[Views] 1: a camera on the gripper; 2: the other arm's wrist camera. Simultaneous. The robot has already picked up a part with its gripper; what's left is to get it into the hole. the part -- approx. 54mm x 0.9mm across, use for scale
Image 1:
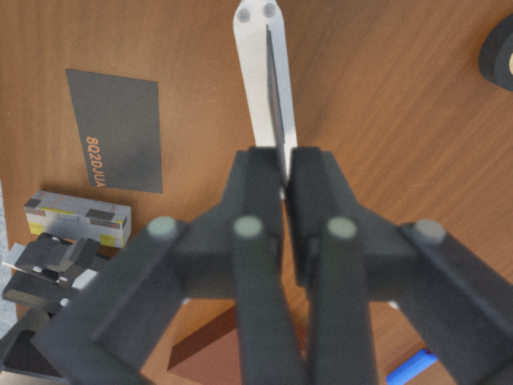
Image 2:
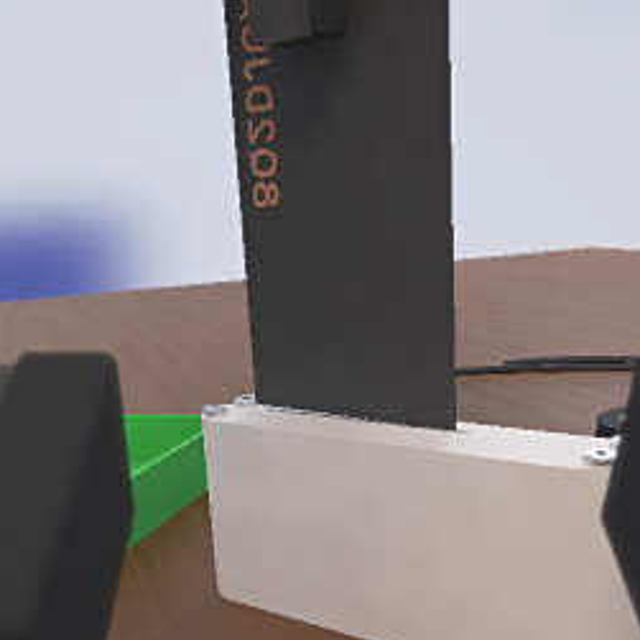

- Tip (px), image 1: x=275, y=87
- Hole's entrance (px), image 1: x=277, y=93
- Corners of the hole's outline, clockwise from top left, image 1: x=266, y=32, x=270, y=31, x=285, y=143, x=282, y=143
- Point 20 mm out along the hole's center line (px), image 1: x=279, y=109
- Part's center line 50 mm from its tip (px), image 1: x=279, y=136
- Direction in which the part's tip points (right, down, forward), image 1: [0.02, -0.61, 0.79]
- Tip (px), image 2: x=348, y=416
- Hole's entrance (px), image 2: x=360, y=419
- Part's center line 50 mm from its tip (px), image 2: x=335, y=173
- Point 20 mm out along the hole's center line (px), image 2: x=356, y=326
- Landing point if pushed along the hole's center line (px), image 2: x=348, y=418
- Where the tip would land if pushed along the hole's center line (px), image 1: x=275, y=87
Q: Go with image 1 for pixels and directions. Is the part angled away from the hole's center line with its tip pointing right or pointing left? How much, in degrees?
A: Right, 1°
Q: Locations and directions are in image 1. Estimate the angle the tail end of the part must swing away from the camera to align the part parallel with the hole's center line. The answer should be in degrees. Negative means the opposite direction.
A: -1
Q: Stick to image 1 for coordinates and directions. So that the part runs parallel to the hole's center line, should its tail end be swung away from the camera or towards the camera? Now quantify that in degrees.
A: Towards, 1°
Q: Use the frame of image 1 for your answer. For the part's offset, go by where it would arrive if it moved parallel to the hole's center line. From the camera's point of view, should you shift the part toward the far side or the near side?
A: The far side
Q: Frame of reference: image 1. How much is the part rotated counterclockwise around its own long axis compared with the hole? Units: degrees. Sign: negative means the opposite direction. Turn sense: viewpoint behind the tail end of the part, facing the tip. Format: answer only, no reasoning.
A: 0
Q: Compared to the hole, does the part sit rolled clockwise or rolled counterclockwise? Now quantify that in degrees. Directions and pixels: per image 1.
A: 0°
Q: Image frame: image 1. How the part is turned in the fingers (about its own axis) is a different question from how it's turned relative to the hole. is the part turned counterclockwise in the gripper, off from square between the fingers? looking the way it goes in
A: yes
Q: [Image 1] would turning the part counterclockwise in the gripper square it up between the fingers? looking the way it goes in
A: no
